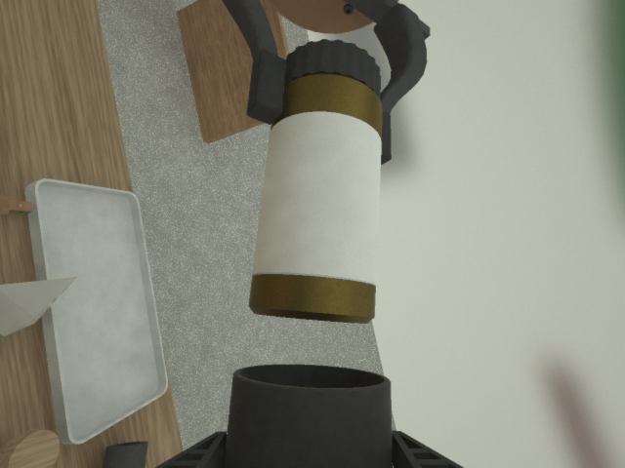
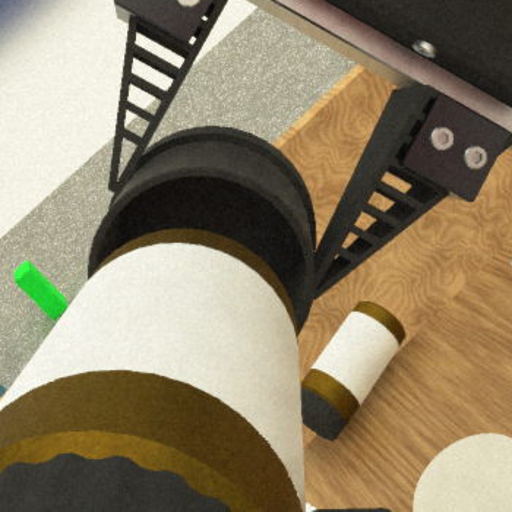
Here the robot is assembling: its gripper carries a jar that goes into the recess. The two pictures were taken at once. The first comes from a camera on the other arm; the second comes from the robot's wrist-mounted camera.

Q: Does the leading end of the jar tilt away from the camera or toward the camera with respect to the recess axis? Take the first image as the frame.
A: Away
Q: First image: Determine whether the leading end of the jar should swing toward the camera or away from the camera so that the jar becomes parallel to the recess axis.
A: Toward
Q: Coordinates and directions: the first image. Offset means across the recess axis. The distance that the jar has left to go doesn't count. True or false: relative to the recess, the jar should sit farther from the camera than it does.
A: False
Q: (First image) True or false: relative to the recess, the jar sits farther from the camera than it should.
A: True
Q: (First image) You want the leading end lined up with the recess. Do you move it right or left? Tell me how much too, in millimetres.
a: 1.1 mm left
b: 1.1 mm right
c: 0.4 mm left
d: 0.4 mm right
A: b
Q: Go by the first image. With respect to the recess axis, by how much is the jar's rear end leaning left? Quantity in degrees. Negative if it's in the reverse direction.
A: -2
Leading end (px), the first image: (310, 318)
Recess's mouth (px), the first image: (311, 374)
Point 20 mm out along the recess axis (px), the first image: (315, 303)
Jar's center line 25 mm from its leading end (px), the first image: (317, 240)
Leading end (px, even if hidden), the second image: (186, 334)
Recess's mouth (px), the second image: (200, 278)
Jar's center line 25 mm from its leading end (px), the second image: (167, 397)
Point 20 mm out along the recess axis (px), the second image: (191, 321)
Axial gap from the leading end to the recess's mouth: 15.6 mm
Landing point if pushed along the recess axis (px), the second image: (194, 300)
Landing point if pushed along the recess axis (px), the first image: (308, 371)
